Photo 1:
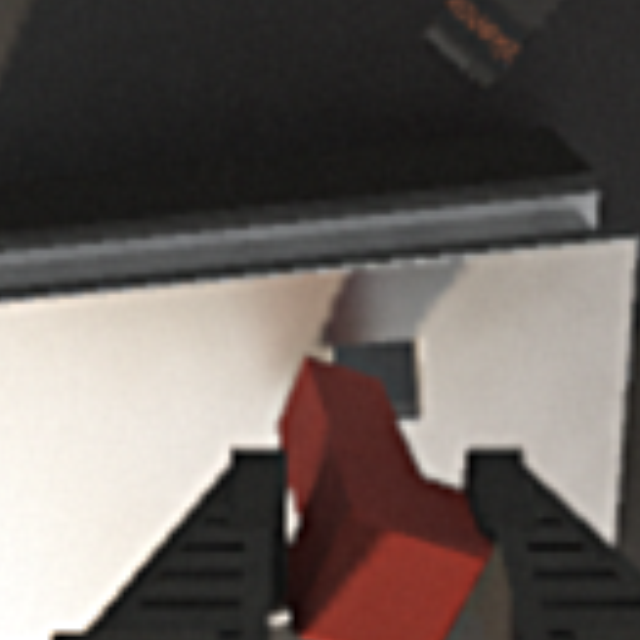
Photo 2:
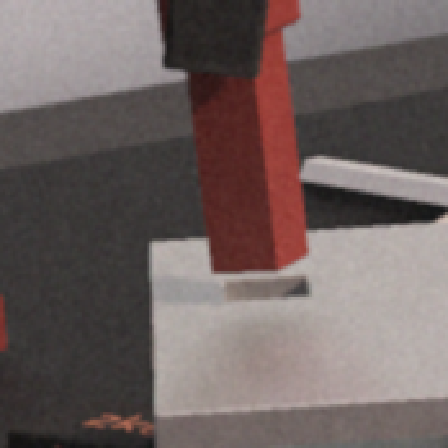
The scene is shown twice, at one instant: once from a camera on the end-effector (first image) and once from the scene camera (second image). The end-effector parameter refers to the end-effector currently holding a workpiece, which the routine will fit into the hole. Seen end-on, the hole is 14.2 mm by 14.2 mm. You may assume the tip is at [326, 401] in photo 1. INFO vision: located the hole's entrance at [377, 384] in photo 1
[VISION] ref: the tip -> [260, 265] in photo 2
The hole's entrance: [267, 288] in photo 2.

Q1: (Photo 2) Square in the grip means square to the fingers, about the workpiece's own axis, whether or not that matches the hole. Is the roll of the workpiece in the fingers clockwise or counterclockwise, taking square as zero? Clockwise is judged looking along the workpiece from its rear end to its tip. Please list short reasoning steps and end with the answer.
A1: Across its tip, its midline runs from [229, 266] to [291, 264]
Square in the fingers, that would run from [226, 269] to [294, 261]
So it's rolled about 22° clockwise
Answer: clockwise
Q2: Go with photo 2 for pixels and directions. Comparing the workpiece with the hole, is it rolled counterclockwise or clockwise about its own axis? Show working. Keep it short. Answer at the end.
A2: Across its tip, its midline runs from [229, 266] to [291, 264]
Matched to the hole, that would run from [226, 269] to [294, 260]
So it's rolled about 27° clockwise
Answer: clockwise
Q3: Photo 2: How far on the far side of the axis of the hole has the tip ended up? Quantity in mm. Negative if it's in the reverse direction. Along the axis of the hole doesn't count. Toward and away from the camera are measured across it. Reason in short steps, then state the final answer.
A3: Photo 2: tip at [260, 265], hole at [267, 288]
Photo 1: tip at [326, 401], hole at [377, 384]
Let g be the gap along the axis, d the offset away from photo 2's camera, and s the offset to the right in photo 2
s ≈ -0.9 mm
In photo 2 it looks 4.0 mm out along the axis: 0.97 g + 0.25 d = 4.0
In photo 1 it looks -8.3 mm across the axis (right is positive): 0.98 d - 0.21 s = -8.3
Solving: g = 6.4 mm, d = -8.7 mm
Answer: -8.7
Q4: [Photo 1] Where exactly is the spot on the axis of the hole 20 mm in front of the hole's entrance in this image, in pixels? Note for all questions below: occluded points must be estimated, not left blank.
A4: [393, 443]
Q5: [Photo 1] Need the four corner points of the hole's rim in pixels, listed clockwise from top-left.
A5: [331, 348], [421, 339], [422, 419], [336, 427]
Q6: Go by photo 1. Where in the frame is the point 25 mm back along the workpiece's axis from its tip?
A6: [350, 471]
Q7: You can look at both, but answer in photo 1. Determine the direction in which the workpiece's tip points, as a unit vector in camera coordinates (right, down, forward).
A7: [-0.09, -0.48, 0.87]
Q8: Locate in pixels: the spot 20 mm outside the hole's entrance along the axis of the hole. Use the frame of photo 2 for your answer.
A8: [260, 175]
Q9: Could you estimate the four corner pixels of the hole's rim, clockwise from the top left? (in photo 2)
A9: [224, 281], [306, 275], [310, 295], [227, 301]
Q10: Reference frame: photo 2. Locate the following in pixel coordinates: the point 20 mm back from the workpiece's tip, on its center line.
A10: [246, 150]
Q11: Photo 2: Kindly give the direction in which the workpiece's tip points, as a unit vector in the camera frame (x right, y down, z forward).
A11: [0.14, 0.95, 0.26]
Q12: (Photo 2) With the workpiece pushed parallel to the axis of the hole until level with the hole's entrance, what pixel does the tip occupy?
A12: [262, 301]
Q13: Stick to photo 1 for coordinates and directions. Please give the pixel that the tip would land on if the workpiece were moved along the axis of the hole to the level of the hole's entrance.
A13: [323, 383]
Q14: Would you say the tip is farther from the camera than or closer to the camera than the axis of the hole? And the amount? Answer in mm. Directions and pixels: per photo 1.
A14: 2.3 mm closer
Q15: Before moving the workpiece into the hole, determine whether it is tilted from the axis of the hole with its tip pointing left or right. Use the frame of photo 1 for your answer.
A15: left
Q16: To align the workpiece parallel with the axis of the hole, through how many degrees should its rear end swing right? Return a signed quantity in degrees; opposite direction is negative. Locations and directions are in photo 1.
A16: -4
